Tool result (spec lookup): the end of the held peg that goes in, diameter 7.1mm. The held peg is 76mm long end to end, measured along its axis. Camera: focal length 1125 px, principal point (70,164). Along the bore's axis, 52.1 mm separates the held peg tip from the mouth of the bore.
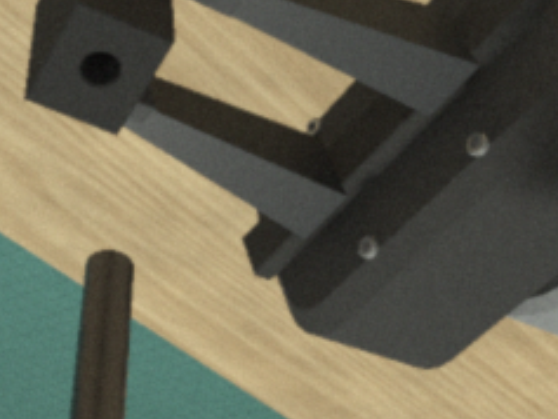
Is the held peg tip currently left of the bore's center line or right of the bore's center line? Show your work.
Leading end at (109,266), bore at (100,69)
Gap along the axis ≈ 52.1 mm
Pushed straight in, it lands at (113,65)
Its miss has a component of 13.1 px right
Scale that way ≈ 5.56 px/mm
Offset = 13.1 / 5.56 = 2.4 mm
Answer: Right
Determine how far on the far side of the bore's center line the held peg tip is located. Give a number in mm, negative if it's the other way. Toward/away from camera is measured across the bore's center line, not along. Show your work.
Leading end at (109,266), bore at (100,69)
Gap along the axis ≈ 52.1 mm
Pushed straight in, it lands at (113,65)
Its miss has a component of 4.7 px toward the camera
Scale that way ≈ 4.64 px/mm
Offset = 4.7 / 4.64 = 1.0 mm
Answer: -1.0
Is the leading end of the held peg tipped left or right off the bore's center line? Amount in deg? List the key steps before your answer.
Leading end at (109,266)
20 mm back along its center line: (100,378)
If it were straight, that would be at (107,374)
The difference has a component of 7.2 px left
At about 7.71 px/mm, that's 7.2 / 7.71 = 0.9 mm
Its back end leans asin(0.9 / 20) = 3° that way, so its leading end points right
Answer: 3 degrees right
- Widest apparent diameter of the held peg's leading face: 49 px
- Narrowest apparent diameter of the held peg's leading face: 34 px
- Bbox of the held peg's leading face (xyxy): [85, 249, 134, 283]
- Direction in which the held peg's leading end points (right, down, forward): [0.09, -0.66, 0.75]
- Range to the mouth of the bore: 20.3 cm
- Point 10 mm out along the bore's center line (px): (99,101)
